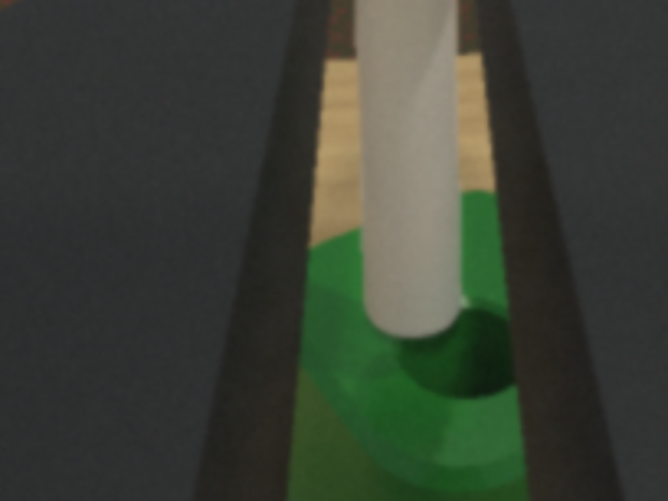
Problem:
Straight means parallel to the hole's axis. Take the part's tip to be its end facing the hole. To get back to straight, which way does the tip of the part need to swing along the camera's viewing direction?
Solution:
Away from the camera

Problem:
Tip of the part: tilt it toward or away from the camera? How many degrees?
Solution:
Away, 8°

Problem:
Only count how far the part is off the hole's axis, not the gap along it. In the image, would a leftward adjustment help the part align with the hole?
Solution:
No

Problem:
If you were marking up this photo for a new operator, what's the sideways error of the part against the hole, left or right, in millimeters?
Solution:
Left, 5.8 mm

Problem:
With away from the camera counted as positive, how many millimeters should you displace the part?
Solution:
2.1 mm
